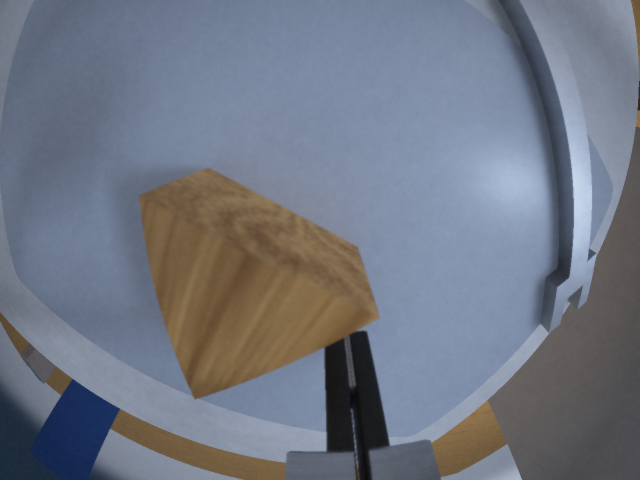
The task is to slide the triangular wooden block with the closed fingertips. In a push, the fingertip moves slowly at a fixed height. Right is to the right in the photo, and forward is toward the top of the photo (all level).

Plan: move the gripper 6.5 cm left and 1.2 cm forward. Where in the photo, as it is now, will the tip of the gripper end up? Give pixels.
(201, 319)

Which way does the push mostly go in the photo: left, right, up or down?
left

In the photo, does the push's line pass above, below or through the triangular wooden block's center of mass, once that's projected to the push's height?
Below it

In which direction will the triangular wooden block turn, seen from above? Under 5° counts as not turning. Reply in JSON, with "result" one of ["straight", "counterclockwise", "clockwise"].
{"result": "clockwise"}
